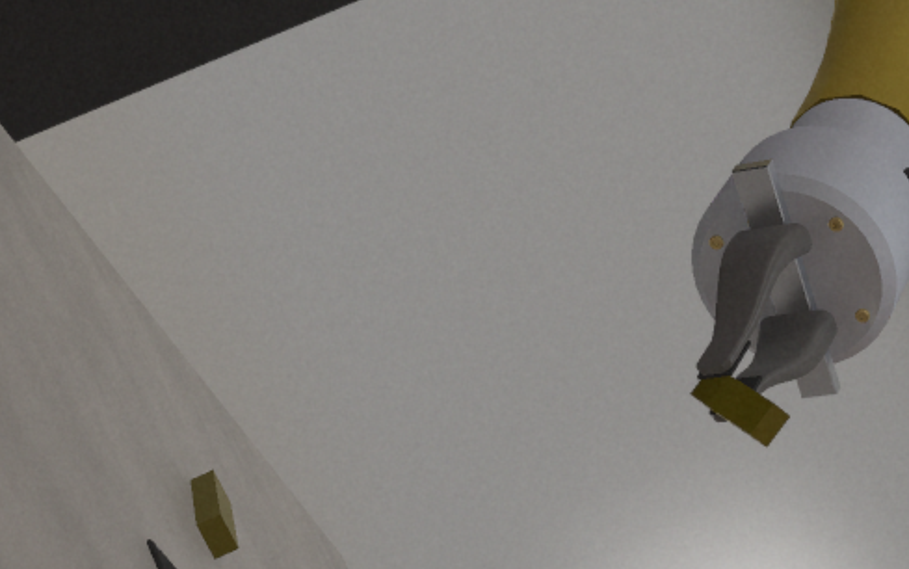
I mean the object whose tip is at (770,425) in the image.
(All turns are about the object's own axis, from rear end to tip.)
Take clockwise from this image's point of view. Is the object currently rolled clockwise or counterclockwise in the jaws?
Counterclockwise

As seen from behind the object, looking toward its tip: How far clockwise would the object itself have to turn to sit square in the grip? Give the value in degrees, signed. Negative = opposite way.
-30

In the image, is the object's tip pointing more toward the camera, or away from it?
Toward

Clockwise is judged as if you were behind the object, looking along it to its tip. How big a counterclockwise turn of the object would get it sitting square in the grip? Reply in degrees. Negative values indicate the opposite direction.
30
